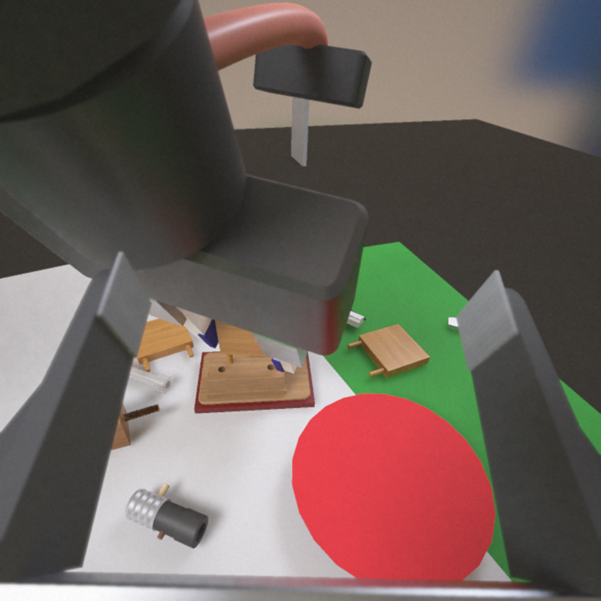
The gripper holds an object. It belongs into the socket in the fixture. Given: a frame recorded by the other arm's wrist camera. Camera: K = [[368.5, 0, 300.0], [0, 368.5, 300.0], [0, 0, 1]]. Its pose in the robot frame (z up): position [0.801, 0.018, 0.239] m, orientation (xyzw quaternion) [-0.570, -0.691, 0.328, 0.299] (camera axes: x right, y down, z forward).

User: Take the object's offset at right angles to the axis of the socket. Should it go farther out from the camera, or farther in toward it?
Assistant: Farther in toward the camera, 3 mm.
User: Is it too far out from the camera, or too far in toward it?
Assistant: Too far out from the camera, 3 mm.
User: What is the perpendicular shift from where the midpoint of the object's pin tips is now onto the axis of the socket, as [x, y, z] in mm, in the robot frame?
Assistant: [5.0, -4.9, -0.3]
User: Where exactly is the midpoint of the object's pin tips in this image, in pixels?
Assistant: (254, 363)
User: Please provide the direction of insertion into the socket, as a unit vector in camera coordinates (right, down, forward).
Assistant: [-0.05, 0.75, 0.67]
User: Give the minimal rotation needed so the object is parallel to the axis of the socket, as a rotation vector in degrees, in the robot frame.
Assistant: [0, 0, 0]
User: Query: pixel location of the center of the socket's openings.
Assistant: (246, 367)
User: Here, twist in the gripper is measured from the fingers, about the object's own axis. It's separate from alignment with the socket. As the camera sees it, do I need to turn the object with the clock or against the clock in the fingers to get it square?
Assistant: with
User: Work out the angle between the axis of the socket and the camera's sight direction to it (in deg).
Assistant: 38 degrees
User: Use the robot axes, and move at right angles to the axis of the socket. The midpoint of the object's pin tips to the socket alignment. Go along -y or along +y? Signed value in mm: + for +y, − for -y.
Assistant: -5
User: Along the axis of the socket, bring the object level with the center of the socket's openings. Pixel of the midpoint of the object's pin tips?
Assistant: (254, 363)
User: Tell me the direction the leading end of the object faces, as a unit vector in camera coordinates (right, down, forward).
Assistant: [-0.04, 0.75, 0.67]
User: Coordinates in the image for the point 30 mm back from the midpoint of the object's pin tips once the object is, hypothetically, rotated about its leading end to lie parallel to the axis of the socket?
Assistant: (253, 336)
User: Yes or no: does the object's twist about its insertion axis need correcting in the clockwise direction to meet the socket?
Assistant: No
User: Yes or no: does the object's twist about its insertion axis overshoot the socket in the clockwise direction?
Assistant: Yes
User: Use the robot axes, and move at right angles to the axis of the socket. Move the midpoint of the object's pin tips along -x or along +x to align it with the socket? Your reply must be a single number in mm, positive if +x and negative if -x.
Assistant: +5
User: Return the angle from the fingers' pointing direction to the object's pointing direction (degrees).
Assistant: 25 degrees
